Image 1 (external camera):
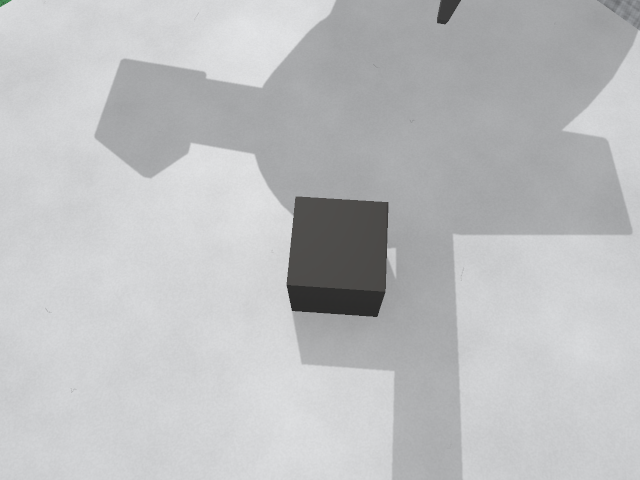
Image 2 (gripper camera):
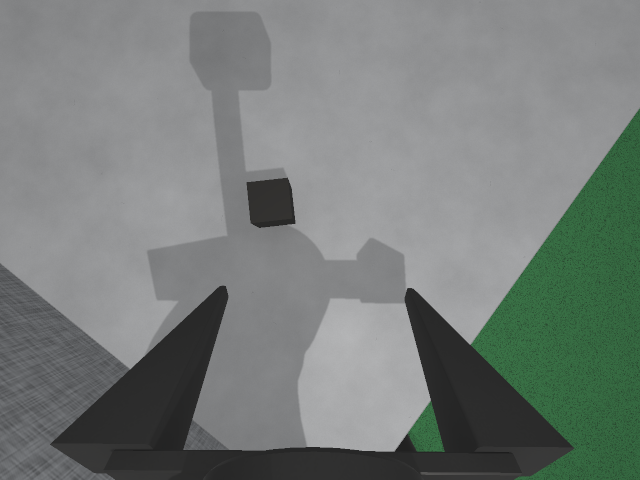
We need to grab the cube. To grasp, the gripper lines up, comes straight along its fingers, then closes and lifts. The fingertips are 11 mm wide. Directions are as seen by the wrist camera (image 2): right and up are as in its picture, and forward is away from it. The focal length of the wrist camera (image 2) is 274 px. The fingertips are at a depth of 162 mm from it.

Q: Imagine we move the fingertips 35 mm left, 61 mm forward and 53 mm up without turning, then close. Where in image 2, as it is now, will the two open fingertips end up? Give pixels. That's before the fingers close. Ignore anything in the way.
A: (209, 212) and (339, 214)

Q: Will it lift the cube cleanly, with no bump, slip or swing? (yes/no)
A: yes

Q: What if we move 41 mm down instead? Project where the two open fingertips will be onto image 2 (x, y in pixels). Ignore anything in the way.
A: (227, 360) and (405, 362)

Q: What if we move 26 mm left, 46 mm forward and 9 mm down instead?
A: (212, 291) and (352, 293)
